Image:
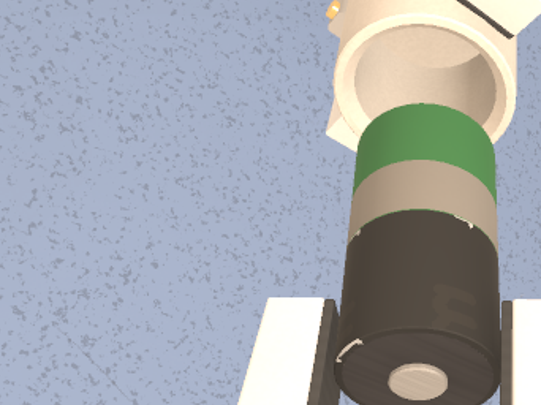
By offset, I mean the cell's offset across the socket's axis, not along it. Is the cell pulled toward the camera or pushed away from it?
pushed

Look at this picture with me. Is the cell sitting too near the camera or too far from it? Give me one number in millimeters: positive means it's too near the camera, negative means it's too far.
-5.5 mm

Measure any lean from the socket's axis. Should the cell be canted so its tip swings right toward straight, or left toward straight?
Right

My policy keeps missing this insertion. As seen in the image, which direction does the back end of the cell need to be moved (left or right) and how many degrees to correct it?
Left, 2 degrees

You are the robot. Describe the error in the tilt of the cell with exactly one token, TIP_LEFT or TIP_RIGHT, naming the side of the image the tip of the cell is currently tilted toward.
TIP_LEFT

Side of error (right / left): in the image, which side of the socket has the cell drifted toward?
Right

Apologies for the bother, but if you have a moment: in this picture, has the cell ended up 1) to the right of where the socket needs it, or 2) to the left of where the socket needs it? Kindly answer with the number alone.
1

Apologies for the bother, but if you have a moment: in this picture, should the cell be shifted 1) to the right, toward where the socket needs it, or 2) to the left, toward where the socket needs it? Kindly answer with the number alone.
2
